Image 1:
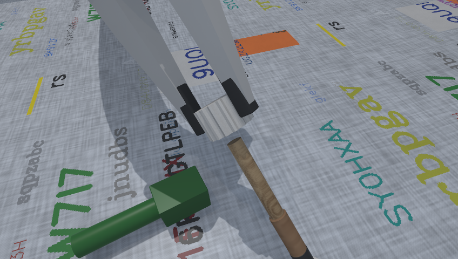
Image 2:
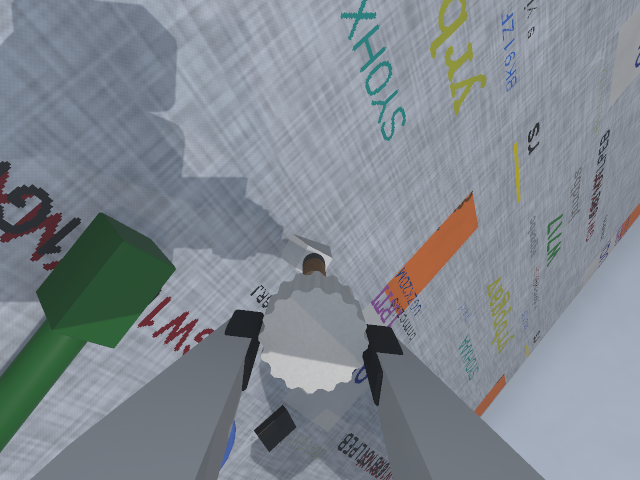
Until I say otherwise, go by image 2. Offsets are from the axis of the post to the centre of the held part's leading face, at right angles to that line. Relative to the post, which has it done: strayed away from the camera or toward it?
toward
